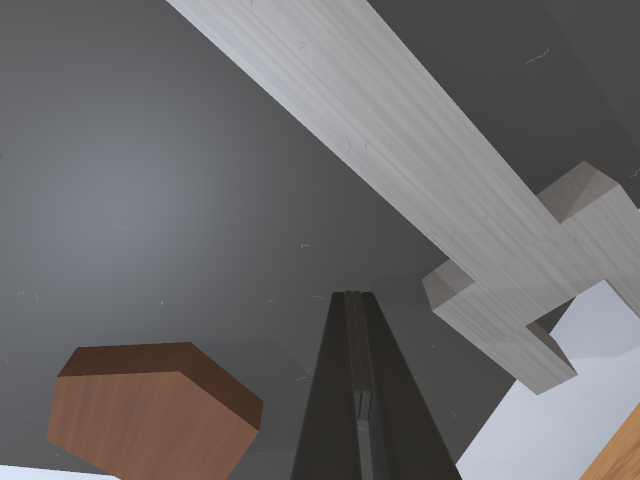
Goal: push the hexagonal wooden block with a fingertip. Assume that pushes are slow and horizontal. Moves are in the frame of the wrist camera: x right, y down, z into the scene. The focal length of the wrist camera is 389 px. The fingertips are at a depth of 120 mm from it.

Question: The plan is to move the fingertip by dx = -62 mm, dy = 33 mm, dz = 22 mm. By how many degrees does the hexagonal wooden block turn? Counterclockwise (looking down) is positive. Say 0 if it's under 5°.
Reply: 10

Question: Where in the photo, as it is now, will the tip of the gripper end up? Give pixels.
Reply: (176, 385)

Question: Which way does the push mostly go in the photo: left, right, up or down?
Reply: left

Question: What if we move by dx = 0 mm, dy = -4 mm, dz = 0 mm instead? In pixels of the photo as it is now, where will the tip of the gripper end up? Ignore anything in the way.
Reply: (351, 292)

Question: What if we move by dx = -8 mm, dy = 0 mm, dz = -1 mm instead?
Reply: (327, 304)

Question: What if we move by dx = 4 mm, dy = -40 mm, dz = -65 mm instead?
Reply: (418, 94)
